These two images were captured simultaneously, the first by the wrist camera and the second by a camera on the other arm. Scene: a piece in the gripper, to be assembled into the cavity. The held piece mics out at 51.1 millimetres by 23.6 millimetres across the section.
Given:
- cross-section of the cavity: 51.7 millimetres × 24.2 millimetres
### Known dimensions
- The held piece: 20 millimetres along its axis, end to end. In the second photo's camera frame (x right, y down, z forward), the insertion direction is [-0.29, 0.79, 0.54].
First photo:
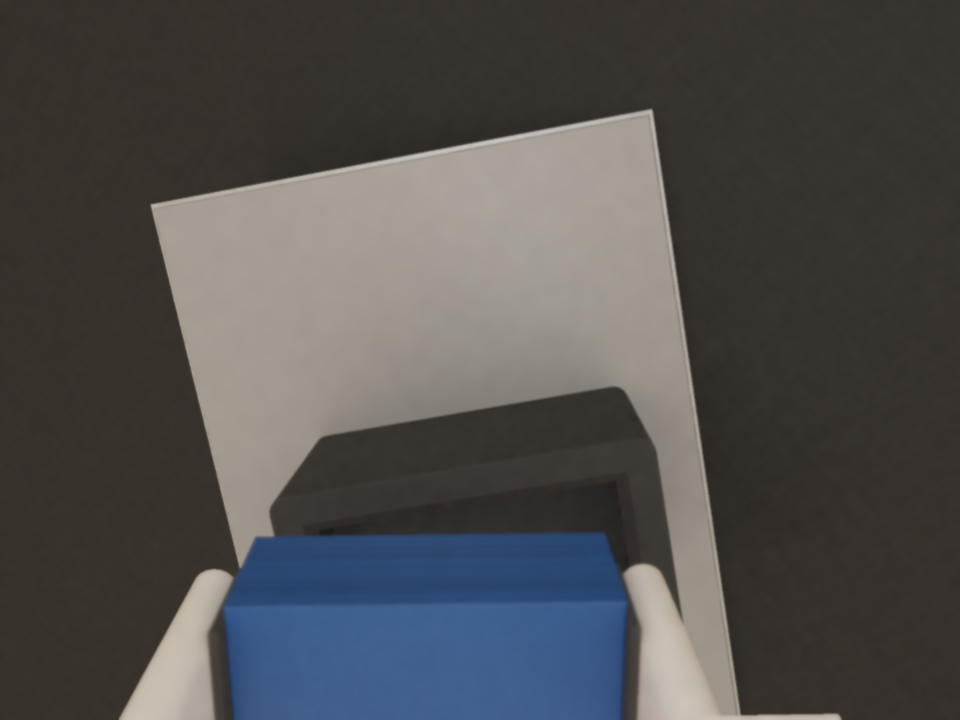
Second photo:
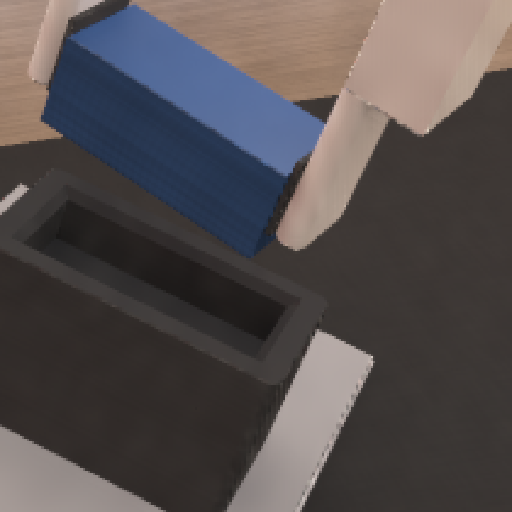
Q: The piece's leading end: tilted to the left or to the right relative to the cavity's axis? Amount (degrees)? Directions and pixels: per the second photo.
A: 1.1 degrees left
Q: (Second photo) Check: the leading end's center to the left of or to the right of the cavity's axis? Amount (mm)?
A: 4.5 mm left
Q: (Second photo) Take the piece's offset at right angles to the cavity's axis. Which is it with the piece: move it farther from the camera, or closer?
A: Move it closer to the camera, 5.9 mm.
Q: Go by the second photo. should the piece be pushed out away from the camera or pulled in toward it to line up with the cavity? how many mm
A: pulled in toward the camera, 5.9 mm
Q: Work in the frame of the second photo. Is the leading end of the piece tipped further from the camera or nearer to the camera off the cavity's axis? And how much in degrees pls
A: 5.3 degrees further
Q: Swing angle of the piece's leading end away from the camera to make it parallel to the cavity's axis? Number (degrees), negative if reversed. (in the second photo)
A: -5.3
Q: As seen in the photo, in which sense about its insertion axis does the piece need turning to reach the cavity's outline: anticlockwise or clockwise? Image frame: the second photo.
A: anticlockwise
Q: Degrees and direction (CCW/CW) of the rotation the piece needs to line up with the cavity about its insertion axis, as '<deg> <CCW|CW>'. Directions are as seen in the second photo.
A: 10.3 CCW
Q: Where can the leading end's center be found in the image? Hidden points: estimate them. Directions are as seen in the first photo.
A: (431, 605)
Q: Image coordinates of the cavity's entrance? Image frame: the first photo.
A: (478, 576)
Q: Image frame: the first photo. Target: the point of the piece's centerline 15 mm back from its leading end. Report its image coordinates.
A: (428, 663)
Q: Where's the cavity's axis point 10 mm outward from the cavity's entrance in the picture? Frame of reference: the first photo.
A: (476, 602)
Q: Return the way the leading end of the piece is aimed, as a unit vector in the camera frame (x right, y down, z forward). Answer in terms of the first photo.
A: [-0.02, -0.27, 0.96]
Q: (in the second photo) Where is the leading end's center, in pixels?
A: (173, 168)
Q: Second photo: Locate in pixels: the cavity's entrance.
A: (159, 269)
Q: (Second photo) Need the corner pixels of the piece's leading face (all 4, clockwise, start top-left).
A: (39, 121), (105, 84), (305, 214), (248, 260)
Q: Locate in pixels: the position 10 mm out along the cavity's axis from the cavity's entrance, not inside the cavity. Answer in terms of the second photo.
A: (174, 229)
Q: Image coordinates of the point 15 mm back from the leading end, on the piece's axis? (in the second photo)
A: (197, 107)
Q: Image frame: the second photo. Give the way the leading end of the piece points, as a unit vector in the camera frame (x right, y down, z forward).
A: [-0.29, 0.73, 0.61]
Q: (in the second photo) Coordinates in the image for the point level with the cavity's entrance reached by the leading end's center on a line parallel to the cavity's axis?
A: (143, 247)
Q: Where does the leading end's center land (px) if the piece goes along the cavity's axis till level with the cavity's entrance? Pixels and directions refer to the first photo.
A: (441, 554)
